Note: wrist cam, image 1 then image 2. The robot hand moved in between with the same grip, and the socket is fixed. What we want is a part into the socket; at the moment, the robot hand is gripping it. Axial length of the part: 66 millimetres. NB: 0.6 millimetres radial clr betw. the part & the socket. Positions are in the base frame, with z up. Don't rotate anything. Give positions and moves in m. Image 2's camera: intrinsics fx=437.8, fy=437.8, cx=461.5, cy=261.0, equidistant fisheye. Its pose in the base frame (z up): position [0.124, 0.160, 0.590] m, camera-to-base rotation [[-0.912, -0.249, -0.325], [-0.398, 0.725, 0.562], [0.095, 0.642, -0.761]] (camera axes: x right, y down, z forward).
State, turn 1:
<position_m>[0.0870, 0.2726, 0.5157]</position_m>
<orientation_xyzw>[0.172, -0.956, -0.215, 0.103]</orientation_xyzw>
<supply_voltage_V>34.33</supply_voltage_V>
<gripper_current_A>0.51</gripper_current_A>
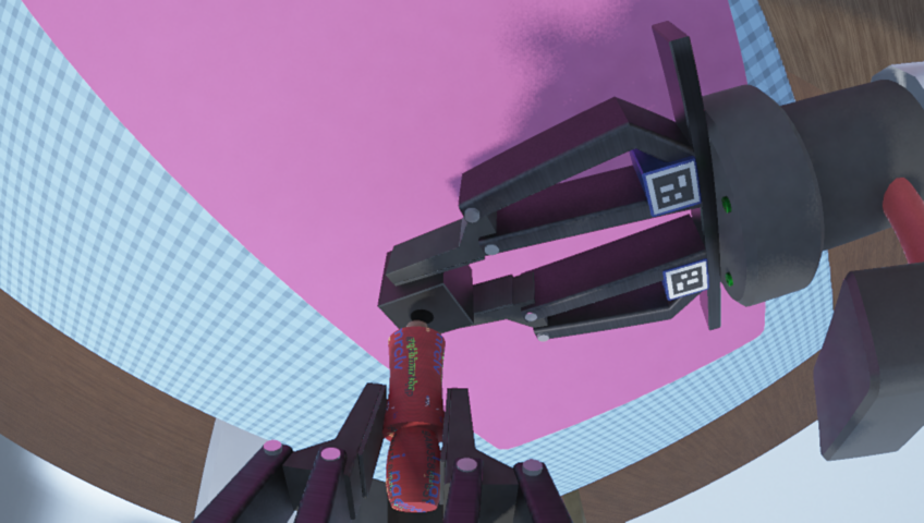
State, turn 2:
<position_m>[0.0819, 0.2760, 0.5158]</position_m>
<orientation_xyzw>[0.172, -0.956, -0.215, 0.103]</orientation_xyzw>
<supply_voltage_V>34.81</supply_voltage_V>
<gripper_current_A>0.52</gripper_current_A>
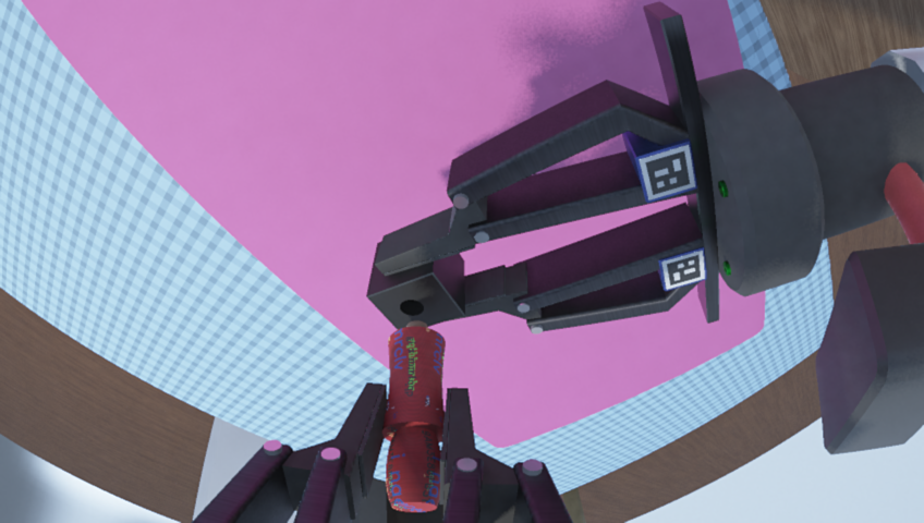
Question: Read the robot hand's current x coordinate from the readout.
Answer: 0.0819
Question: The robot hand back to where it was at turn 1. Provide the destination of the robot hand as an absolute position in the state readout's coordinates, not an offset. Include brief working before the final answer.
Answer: Now at [0.0819, 0.2760, 0.5158]
Move by [0.0051, -0.0034, -0.0001]
x: 0.0819 + 0.0051 = 0.0870
y: 0.2760 - 0.0034 = 0.2726
z: 0.5158 - 0.0001 = 0.5157
=> [0.0870, 0.2726, 0.5157]
